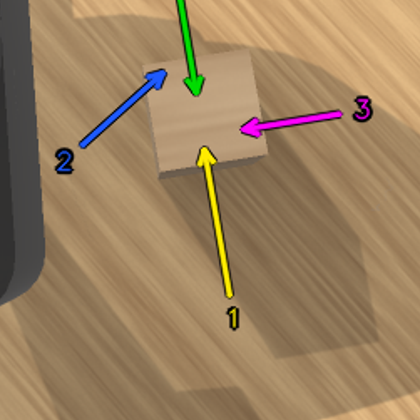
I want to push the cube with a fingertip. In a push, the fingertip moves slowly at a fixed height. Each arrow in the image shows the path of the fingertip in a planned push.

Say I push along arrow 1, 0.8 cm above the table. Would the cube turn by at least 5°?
No.
